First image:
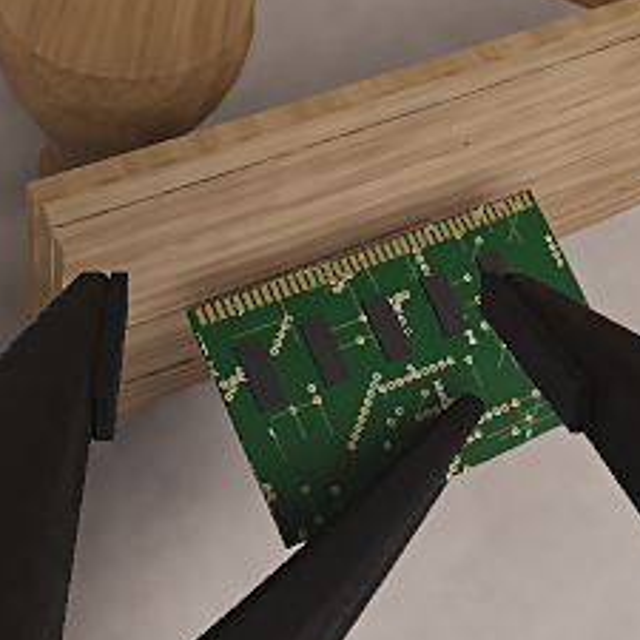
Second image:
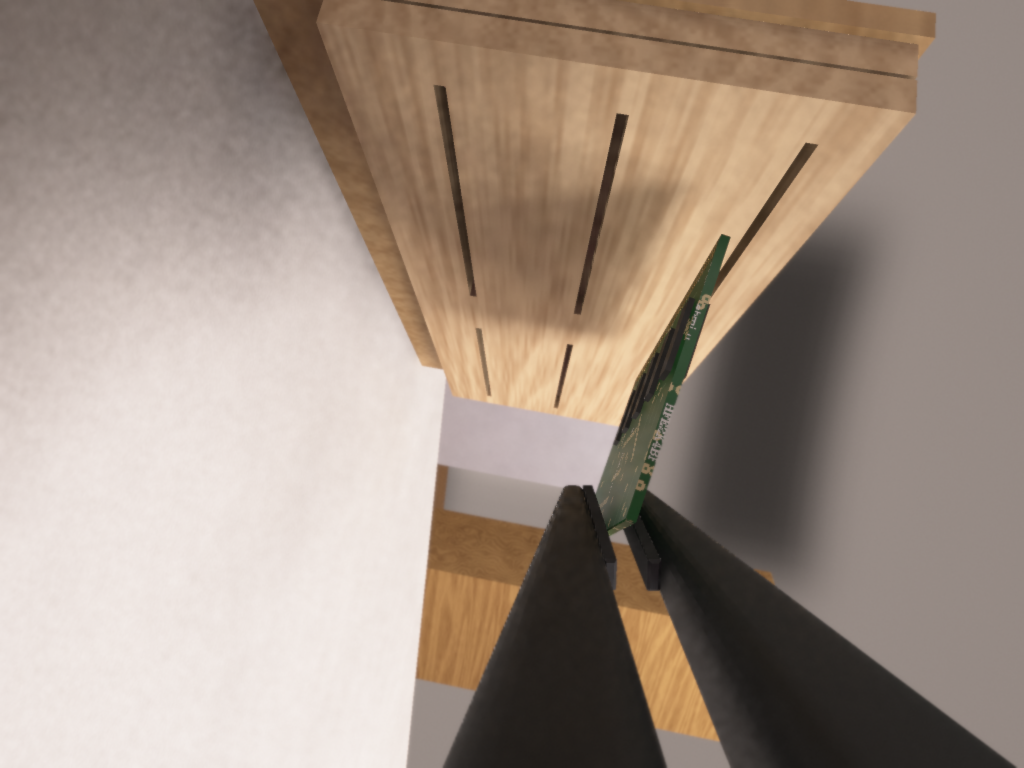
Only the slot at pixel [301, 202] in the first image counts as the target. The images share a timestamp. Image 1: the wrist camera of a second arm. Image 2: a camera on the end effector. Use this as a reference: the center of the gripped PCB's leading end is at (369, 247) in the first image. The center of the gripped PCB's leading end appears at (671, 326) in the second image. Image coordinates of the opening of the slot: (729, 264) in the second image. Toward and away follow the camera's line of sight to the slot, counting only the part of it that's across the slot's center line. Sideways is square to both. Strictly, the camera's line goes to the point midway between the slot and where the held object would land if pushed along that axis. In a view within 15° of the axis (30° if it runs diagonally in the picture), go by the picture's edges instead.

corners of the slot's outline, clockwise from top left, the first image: (117, 261), (463, 143), (461, 148), (116, 267)
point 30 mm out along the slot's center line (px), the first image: (374, 326)
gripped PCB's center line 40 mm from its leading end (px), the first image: (453, 425)
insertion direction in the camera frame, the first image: [-0.40, -0.73, 0.55]
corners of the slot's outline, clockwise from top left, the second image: (801, 148), (814, 150), (687, 331), (680, 329)
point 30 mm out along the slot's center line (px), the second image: (713, 403)
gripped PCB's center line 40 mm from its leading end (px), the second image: (612, 496)
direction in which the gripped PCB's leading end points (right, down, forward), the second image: [0.36, -0.89, 0.26]
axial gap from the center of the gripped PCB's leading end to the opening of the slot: 11 mm
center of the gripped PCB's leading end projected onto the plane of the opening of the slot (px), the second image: (676, 282)
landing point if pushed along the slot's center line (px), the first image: (345, 206)

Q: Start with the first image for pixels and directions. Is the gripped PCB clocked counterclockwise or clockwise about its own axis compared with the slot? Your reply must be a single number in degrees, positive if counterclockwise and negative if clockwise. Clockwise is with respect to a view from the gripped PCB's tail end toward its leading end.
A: 0

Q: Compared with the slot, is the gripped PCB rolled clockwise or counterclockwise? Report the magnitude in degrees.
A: 0°

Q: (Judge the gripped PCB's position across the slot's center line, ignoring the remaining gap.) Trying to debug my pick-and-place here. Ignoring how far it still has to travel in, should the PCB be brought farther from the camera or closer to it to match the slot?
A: Closer

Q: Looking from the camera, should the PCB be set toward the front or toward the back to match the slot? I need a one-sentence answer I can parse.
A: It should be set toward the front.

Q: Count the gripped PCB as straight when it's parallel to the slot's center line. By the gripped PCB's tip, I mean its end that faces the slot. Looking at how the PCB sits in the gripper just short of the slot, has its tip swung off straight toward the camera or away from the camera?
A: Its tip has swung 9° toward the camera.

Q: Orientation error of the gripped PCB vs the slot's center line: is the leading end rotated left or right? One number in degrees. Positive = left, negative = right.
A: -6

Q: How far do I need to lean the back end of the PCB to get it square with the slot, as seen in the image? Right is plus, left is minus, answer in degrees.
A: 6°

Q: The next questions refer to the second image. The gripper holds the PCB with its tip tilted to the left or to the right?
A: The tip is tilted to the right.

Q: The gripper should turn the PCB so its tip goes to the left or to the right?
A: So the tip goes to the left.

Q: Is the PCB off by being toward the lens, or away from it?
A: Away from the lens, 10 mm.

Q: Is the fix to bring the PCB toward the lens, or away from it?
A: Toward the lens, 10 mm.
